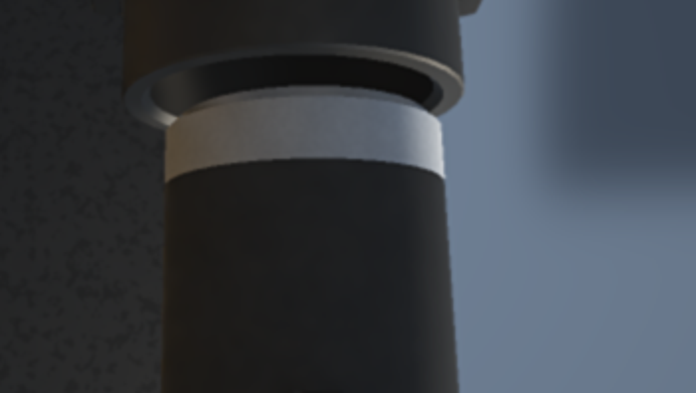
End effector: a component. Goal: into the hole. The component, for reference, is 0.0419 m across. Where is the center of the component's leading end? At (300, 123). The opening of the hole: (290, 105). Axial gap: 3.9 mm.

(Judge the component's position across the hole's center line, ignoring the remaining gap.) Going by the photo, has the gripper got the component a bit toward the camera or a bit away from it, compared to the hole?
A bit toward the camera, 3.2 mm.
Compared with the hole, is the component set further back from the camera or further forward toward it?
Further forward
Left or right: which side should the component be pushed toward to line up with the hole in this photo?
left
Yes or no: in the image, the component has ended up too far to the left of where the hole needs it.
No
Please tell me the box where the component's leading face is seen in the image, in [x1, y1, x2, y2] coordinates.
[179, 86, 425, 150]
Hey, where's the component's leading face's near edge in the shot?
(300, 86)
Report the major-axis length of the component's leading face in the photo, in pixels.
246
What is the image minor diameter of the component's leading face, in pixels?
64
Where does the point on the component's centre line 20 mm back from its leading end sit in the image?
(304, 252)
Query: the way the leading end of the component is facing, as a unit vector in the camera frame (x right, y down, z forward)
[0.00, -0.97, 0.25]
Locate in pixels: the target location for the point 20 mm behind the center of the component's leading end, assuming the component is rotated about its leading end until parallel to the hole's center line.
(304, 252)
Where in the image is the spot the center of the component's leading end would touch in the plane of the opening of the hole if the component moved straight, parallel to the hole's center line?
(300, 99)
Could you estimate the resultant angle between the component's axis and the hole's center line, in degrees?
0
